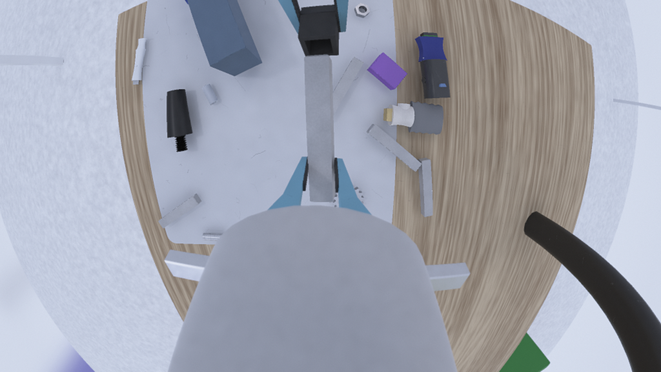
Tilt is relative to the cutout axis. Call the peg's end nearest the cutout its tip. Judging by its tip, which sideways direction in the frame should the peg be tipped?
Right
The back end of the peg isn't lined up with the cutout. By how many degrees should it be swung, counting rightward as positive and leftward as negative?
-4°
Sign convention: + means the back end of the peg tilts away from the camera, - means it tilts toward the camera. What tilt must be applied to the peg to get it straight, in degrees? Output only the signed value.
-20
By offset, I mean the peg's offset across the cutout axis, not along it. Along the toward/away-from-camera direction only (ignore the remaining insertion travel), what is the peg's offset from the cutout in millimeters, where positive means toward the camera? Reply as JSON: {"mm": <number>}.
{"mm": -5.1}
